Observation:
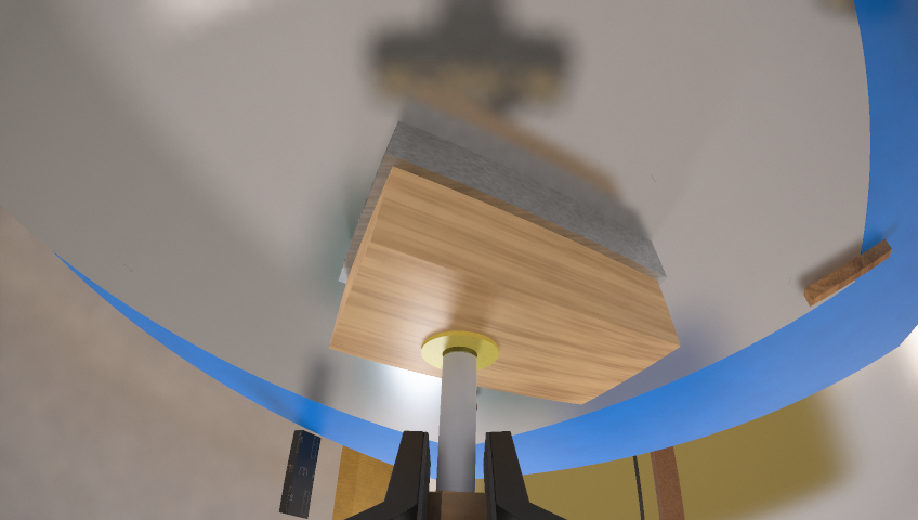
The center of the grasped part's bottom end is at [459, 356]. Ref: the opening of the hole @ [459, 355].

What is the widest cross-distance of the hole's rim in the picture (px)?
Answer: 35 px
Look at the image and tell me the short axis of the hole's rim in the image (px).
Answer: 17 px
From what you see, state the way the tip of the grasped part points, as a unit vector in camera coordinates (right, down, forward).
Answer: [0.03, -0.78, 0.63]
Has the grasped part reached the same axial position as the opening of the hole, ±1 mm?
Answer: Yes
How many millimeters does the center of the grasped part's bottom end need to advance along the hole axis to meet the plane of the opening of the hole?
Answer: 0.6 mm
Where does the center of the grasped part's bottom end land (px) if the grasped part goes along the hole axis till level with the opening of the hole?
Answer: [460, 355]
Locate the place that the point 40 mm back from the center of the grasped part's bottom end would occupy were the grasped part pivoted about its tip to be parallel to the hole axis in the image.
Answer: [455, 501]
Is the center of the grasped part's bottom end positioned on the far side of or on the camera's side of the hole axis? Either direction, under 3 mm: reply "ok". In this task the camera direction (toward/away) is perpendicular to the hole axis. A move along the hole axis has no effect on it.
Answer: ok
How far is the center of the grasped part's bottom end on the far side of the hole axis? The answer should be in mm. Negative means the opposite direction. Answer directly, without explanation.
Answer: 0.0
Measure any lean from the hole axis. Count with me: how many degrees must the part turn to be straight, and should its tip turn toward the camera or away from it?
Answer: 4 degrees, away from the camera.
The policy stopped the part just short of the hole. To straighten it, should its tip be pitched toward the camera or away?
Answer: Its tip should be pitched away from the camera.
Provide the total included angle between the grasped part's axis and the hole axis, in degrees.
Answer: 4 degrees
